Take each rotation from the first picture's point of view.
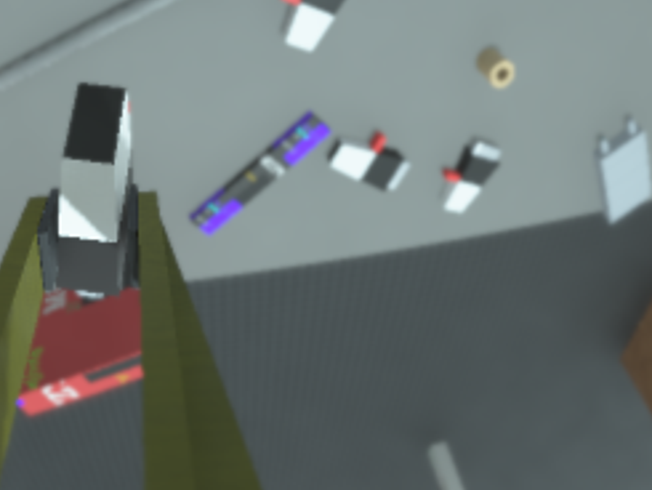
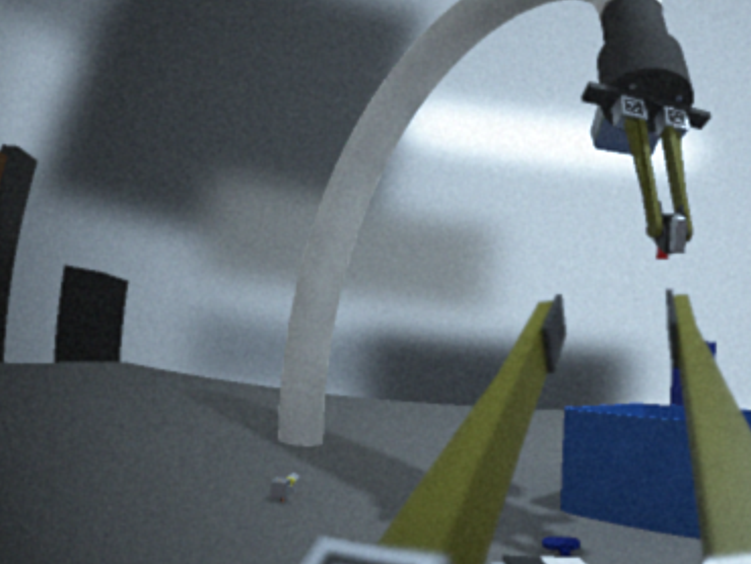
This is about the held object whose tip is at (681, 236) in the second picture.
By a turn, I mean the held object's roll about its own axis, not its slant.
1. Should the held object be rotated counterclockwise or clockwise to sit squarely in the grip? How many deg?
9 degrees counterclockwise
